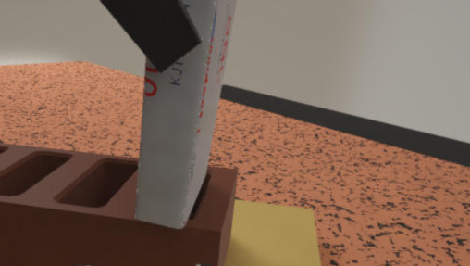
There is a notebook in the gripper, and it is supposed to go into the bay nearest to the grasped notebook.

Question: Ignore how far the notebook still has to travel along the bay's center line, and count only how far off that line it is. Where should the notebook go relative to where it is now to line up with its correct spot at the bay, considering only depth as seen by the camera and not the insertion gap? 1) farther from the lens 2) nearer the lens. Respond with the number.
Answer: 1
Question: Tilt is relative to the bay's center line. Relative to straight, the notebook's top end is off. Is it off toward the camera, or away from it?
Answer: toward
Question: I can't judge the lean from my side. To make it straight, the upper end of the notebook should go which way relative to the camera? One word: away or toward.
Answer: away
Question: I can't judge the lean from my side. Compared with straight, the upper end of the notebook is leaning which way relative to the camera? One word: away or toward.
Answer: toward
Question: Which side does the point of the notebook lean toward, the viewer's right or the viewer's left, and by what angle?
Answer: The viewer's left, 5°
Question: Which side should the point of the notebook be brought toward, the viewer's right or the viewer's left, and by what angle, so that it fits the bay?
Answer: The viewer's right, 5°
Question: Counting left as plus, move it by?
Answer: -4 mm
